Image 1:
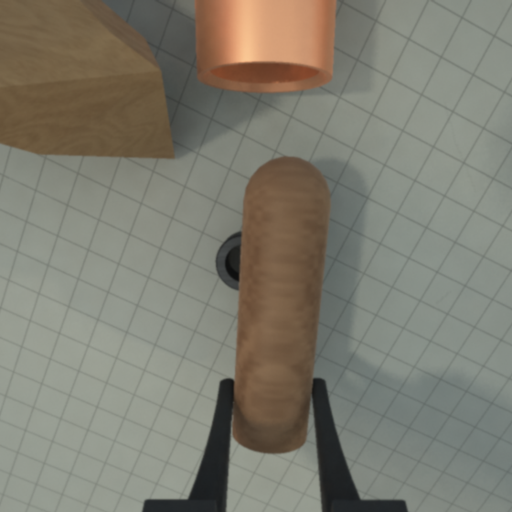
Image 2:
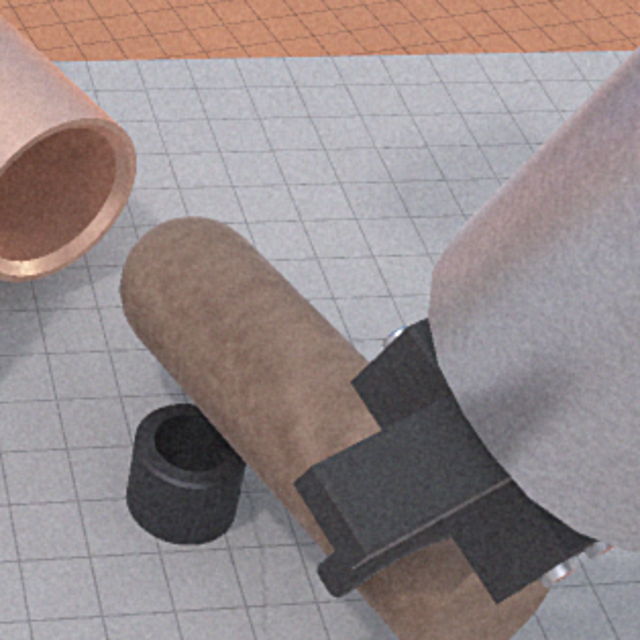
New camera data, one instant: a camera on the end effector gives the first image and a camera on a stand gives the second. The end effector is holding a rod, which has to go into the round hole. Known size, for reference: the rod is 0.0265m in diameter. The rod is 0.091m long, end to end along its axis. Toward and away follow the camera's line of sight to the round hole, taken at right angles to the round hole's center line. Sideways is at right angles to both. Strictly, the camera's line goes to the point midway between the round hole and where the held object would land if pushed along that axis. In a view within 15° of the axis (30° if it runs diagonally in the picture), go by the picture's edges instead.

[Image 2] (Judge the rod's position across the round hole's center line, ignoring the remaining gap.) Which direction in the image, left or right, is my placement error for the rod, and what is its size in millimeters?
Right, 7.0 mm
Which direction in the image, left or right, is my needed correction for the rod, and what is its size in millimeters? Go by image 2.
Left, 7.0 mm
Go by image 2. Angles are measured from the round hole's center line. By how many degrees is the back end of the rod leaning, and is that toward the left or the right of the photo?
2°, toward the left.
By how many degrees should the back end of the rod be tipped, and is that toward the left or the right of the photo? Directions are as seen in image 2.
2°, toward the right.
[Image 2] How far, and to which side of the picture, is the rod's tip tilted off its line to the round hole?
2° to the right
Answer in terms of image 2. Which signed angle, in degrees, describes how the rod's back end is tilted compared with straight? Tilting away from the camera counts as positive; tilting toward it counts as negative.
-3°
